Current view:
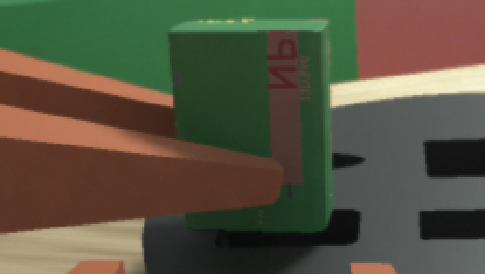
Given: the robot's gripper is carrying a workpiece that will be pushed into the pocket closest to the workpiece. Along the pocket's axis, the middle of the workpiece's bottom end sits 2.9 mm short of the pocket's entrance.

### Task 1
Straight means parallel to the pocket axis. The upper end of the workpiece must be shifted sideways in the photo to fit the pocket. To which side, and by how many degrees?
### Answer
Left, 3°

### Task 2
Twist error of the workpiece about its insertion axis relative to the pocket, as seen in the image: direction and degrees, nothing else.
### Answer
clockwise 3°

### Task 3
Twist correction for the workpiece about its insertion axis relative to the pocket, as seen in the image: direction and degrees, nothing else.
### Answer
counterclockwise 3°

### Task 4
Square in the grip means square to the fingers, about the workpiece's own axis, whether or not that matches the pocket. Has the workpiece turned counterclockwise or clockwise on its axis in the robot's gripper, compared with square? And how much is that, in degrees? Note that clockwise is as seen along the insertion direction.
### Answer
23° clockwise

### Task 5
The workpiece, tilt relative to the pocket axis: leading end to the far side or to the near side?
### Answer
near side

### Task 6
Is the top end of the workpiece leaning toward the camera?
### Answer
No

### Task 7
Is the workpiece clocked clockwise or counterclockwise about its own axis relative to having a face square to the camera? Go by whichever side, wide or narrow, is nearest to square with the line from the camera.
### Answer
clockwise
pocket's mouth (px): (289, 227)
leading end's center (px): (260, 217)
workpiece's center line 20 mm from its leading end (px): (256, 138)
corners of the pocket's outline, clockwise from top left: (227, 211), (361, 208), (358, 245), (211, 248)
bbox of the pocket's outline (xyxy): [211, 208, 361, 248]
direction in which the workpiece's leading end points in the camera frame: [0.03, 0.93, 0.37]
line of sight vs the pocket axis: 64°
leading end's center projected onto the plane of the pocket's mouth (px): (262, 227)
